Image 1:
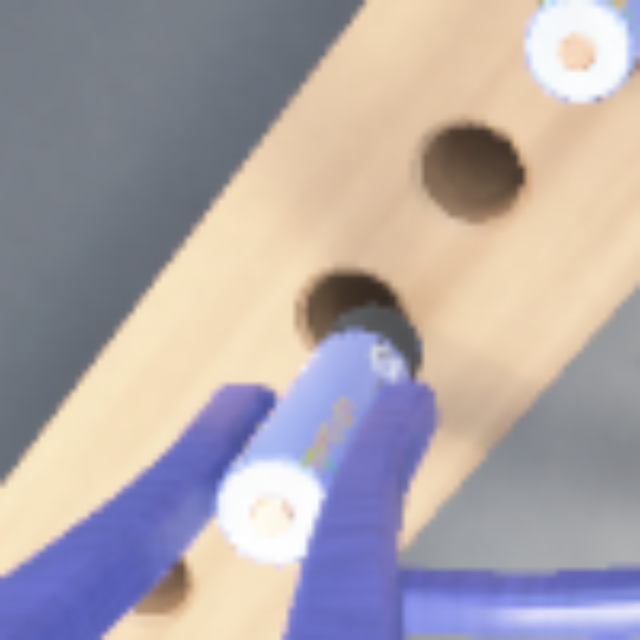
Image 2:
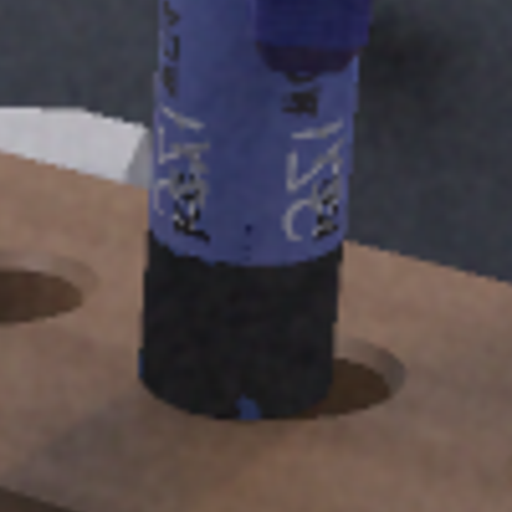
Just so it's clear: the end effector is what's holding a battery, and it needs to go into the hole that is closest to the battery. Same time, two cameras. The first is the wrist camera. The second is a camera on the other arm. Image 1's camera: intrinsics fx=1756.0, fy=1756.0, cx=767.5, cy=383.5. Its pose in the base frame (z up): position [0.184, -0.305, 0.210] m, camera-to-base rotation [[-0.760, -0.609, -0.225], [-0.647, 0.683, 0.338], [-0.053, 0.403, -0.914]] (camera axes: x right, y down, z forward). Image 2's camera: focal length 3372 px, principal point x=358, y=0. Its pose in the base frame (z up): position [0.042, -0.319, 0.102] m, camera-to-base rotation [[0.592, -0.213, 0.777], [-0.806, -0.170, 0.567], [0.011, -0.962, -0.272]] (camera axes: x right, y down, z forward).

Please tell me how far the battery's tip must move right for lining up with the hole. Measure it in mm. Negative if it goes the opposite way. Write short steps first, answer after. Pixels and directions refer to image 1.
Leading end at x=376, y=349, hole at x=352, y=321
Gap along the axis ≈ 0.6 mm
Pushed straight in, it lands at x=377, y=347
Its miss has a component of 23.0 px right
Scale that way ≈ 8.9 px/mm
Offset = 23.0 / 8.9 = 2.6 mm
Answer: -2.6
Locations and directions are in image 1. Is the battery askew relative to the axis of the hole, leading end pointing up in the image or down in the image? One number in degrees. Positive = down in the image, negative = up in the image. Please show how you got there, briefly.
Leading end at x=376, y=349
30 mm back along its center line: x=312, y=452
If it were straight, that would be at x=295, y=470
The difference has a component of 18.3 px up in the image
At about 9.5 px/mm, that's 18.3 / 9.5 = 1.9 mm
Its back end leans asin(1.9 / 30) = 4° that way, so its leading end points down in the image
Answer: 4
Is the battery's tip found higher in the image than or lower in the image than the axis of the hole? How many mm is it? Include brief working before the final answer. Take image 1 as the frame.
Leading end at x=376, y=349, hole at x=352, y=321
Gap along the axis ≈ 0.6 mm
Pushed straight in, it lands at x=377, y=347
Its miss has a component of 25.7 px down in the image
Scale that way ≈ 8.39 px/mm
Offset = 25.7 / 8.39 = 3.1 mm
Answer: 3.1 mm lower
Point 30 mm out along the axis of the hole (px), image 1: x=267, y=438
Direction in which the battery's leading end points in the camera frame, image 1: [-0.01, -0.34, 0.94]
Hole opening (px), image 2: x=288, y=373
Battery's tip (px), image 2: x=234, y=382
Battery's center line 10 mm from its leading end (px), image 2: x=247, y=212
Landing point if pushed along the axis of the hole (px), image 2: x=234, y=392
